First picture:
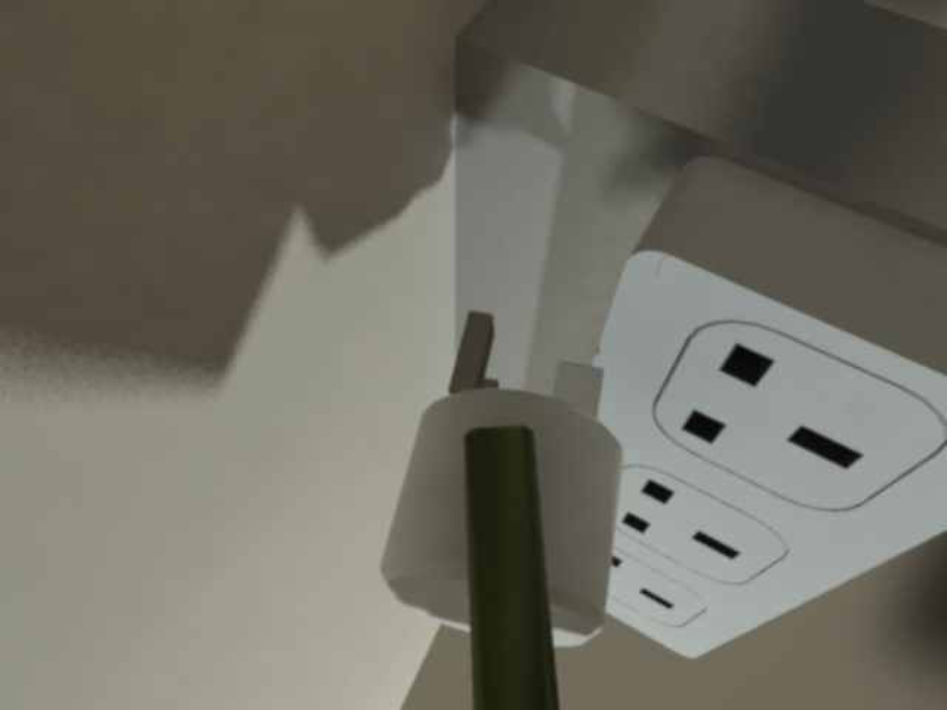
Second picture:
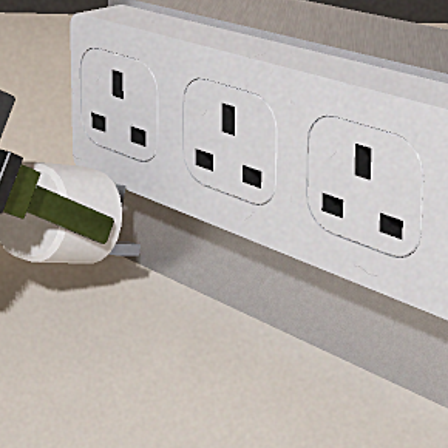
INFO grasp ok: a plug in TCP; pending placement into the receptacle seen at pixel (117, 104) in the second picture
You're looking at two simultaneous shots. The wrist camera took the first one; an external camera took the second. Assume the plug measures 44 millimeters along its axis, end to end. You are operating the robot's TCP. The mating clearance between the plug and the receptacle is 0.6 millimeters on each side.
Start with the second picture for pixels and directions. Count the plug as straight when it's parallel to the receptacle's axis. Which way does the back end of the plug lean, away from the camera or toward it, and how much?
Toward the camera, 8 degrees.

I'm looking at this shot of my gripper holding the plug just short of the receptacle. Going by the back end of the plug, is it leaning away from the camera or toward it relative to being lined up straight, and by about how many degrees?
Toward the camera, 8°

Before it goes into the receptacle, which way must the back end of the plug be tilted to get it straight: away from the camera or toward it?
The back end must be tilted 8° away from the camera.

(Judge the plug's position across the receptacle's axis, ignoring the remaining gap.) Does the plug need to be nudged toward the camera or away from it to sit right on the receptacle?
Toward it

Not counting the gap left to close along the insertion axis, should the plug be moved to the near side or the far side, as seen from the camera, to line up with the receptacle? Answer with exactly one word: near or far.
near

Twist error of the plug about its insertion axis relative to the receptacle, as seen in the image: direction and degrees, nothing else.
counterclockwise 5°

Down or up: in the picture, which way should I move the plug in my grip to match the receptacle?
up

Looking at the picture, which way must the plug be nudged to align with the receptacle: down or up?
Up

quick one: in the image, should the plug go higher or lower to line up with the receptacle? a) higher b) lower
a

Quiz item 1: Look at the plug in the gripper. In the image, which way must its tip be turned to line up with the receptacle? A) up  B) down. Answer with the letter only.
A

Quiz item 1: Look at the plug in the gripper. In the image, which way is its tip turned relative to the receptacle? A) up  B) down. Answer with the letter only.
B
